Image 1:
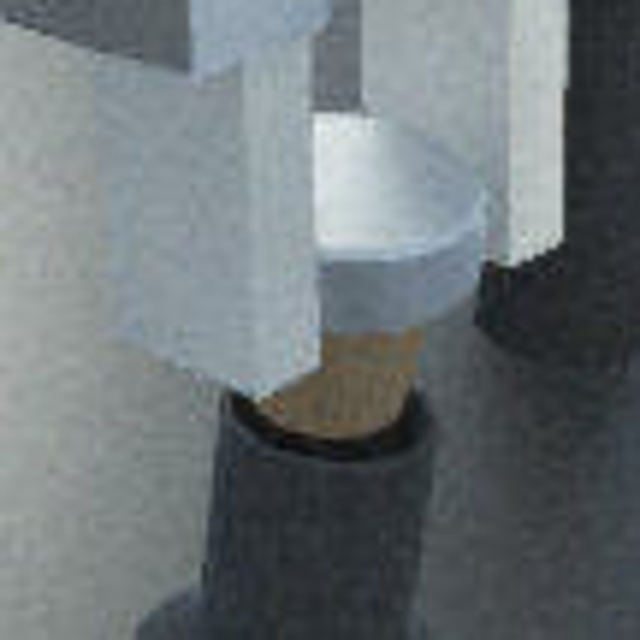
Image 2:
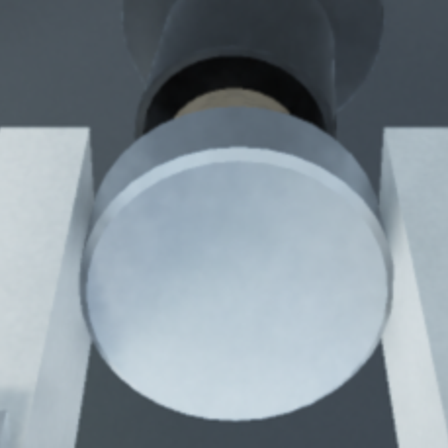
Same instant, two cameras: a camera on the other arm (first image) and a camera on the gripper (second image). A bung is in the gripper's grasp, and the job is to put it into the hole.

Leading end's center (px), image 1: [327, 393]
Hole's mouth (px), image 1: [331, 409]
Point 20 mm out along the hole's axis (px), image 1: [349, 267]
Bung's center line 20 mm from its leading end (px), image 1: [337, 256]
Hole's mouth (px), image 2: [234, 139]
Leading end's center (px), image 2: [233, 153]
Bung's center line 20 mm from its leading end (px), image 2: [235, 238]
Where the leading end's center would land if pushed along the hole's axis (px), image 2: [234, 146]
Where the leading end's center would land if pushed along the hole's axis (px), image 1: [325, 405]
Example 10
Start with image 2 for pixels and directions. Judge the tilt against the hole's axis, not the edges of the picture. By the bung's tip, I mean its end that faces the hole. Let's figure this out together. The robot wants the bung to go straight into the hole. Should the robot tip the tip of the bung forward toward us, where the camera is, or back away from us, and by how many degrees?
Forward toward us, 2 degrees.
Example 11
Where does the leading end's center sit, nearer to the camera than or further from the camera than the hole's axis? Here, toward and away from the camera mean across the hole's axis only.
Further
